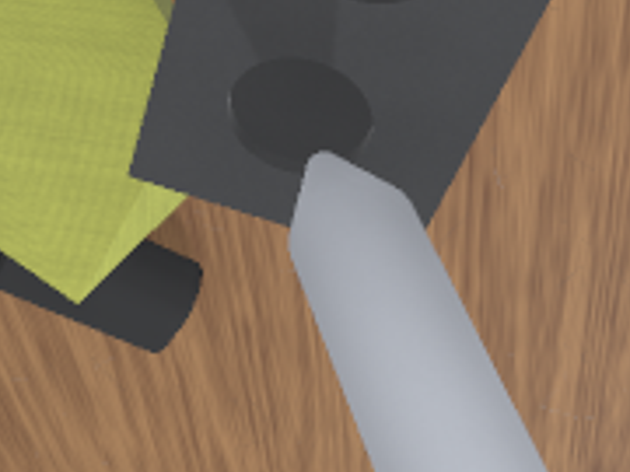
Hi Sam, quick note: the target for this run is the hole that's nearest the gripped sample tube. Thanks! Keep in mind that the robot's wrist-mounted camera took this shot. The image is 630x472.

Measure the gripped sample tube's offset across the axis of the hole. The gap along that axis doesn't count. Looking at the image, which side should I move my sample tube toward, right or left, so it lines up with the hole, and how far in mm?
Left, 3.4 mm
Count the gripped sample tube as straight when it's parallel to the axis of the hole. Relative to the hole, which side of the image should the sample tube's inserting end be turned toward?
Right
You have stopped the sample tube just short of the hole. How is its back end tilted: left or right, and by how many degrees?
Right, 20°
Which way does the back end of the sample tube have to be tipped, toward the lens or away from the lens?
Away from the lens
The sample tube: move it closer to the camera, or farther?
Closer
